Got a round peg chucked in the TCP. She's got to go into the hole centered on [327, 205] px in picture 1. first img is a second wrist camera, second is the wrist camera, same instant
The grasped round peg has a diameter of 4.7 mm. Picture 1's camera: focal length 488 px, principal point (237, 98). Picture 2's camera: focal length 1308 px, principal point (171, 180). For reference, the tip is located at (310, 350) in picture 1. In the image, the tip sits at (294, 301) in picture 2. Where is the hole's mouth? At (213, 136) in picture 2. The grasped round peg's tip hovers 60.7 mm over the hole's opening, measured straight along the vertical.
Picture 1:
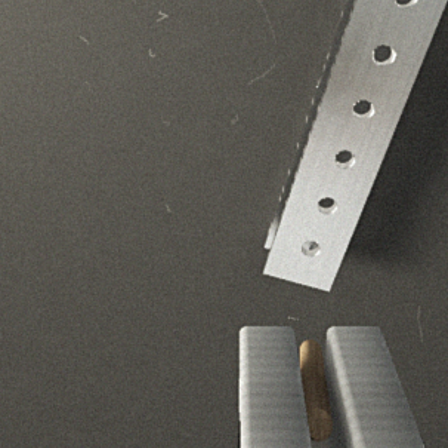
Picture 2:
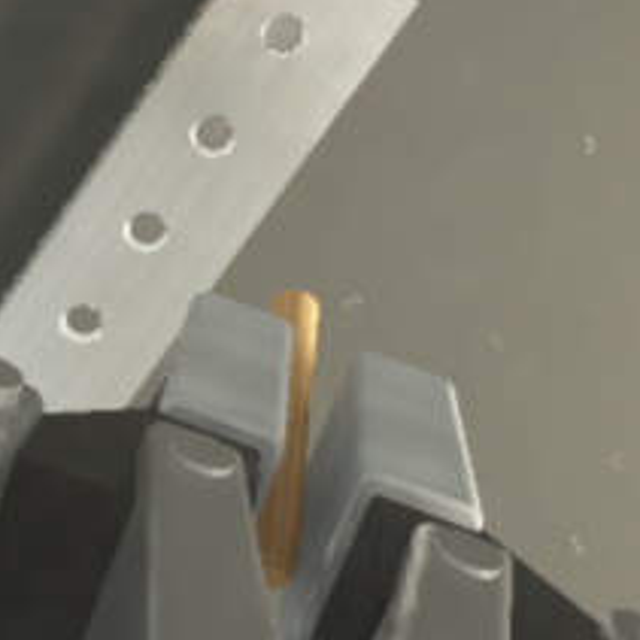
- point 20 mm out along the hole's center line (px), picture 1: (333, 242)
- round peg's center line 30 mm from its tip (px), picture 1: (316, 420)
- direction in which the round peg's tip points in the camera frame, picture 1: [0.12, 0.14, 0.98]
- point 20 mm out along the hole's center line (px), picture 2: (213, 169)
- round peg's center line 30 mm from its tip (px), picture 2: (271, 556)
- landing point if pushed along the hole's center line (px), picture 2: (269, 163)
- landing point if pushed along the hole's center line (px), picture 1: (299, 201)

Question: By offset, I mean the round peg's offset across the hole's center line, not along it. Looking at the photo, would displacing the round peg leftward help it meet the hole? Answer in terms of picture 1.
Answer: No

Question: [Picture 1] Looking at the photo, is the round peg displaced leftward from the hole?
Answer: Yes

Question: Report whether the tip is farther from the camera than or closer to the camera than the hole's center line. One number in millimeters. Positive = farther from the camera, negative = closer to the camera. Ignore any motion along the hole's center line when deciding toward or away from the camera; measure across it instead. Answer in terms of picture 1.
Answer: -2.5

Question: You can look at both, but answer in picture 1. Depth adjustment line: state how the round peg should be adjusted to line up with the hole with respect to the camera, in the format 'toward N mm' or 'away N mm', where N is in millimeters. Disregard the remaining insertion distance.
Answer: away 2.5 mm

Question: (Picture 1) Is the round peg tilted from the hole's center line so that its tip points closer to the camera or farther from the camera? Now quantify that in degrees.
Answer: farther, 27.4 degrees

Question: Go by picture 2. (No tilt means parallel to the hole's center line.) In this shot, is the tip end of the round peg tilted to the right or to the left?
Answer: It's tilted to the right.

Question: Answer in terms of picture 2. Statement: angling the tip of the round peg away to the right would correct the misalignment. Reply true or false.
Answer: false
